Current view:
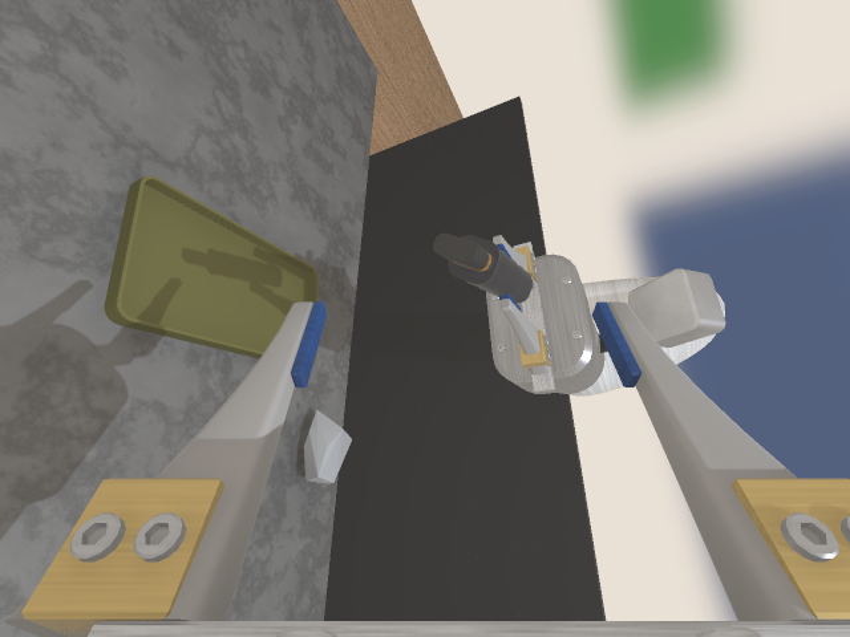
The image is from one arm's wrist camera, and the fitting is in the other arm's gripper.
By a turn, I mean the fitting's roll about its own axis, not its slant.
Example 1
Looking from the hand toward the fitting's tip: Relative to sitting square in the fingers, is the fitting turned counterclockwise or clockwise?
counterclockwise
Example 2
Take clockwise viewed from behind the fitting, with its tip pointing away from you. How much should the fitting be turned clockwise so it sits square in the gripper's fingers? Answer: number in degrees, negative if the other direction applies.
+32
